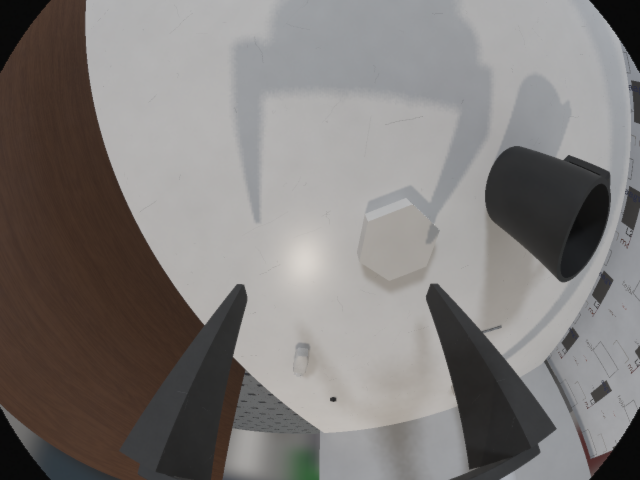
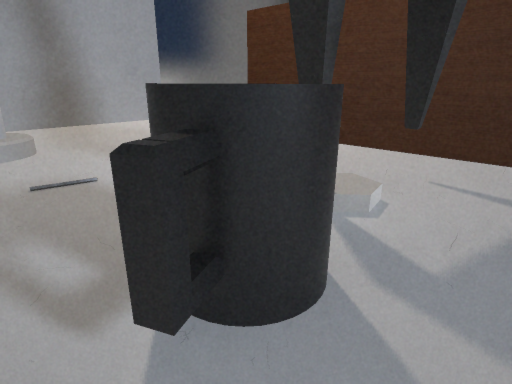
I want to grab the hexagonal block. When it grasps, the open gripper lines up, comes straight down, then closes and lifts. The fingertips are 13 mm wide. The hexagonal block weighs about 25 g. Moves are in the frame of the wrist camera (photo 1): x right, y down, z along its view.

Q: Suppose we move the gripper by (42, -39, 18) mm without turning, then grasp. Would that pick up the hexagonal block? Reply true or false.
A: true

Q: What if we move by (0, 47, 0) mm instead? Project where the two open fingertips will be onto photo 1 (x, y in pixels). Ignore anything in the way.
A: (251, 360) and (419, 357)

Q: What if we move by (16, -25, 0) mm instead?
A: (271, 248) and (451, 248)

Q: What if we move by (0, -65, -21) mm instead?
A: (233, 170) and (444, 175)

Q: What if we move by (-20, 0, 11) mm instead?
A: (222, 285) and (391, 288)
